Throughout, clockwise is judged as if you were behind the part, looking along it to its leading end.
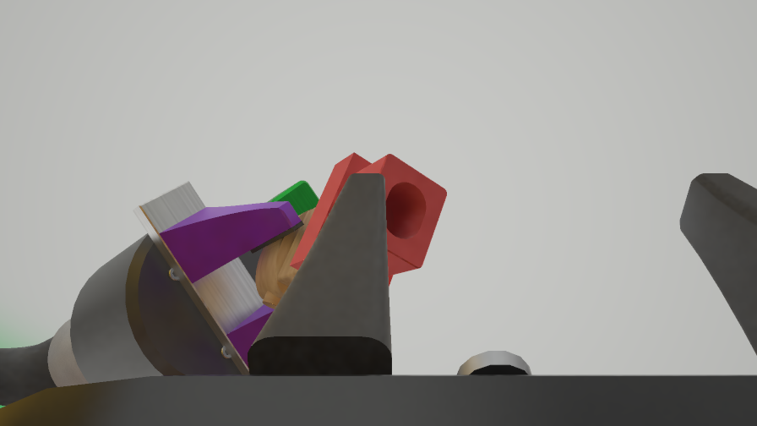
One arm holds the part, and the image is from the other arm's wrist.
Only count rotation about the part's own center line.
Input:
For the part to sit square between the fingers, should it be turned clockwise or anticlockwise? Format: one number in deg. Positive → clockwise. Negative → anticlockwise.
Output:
-30
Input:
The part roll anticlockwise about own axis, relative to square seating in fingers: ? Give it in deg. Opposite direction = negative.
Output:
-30
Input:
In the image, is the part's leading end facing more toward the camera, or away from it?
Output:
Toward
